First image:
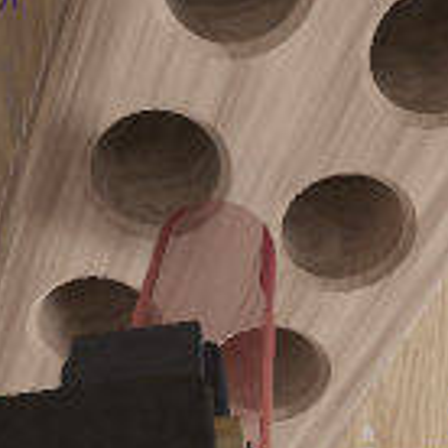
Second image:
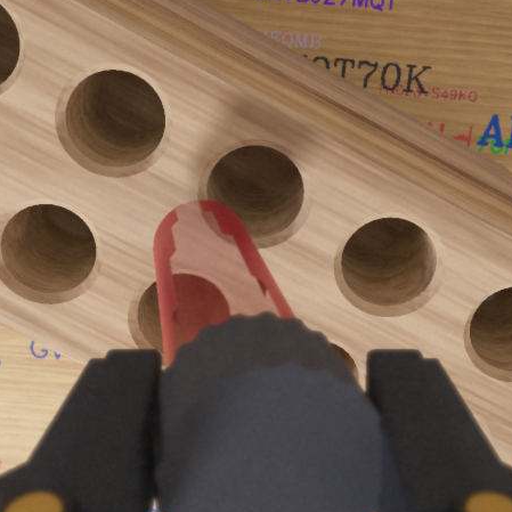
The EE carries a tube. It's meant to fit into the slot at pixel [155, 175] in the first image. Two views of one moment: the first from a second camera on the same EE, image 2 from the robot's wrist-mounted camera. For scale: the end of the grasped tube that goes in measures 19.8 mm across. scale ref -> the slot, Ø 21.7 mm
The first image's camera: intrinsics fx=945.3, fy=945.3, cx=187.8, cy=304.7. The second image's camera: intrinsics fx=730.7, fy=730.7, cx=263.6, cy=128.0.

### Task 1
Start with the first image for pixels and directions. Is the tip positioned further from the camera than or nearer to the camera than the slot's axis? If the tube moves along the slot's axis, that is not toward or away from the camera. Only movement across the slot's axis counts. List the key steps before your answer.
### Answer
The first image: tip at (215, 254), slot at (155, 175)
The second image: tip at (200, 244), slot at (255, 195)
Let g be the gap along the axis, d the offset away from the first image's camera, and s the offset to the right in the first image
s ≈ 9.2 mm
In the first image it looks 12.8 mm out along the axis: 0.48 g + 0.87 d - 0.05 s = 12.8
In the second image it looks -10.9 mm across the axis (right is positive): -1.0 d - 0.06 s = -10.9
Solving: g = 8.9 mm, d = 10.3 mm
Answer: further
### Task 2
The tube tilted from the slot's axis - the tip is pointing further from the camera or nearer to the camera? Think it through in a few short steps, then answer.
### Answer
If it were straight, the tube would be seen about 34° from end-on
It's seen about 24° from end-on
Its back end leans 34 - 24 = 10° nearer to the camera, so its tip points further from the camera
Answer: further
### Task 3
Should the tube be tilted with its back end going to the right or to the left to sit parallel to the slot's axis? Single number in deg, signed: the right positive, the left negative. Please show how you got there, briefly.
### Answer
Tip at (215, 254)
20 mm back along its center line: (206, 309)
If it were straight, that would be at (221, 329)
The difference has a component of 15.2 px to the left
At about 6.84 px/mm, that's 15.2 / 6.84 = 2.2 mm
Its back end leans asin(2.2 / 20) = 6° that way, so its tip points to the right
Answer: +6
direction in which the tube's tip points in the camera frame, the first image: [0.09, -0.45, 0.89]
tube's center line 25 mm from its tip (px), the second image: (214, 287)
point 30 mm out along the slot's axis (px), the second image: (252, 249)
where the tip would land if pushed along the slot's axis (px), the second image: (204, 229)
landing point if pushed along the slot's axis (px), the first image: (213, 226)
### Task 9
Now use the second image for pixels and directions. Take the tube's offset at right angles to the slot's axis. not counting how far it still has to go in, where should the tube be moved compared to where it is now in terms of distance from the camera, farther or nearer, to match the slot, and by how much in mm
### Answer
nearer, 9.6 mm
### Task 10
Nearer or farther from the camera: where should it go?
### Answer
nearer
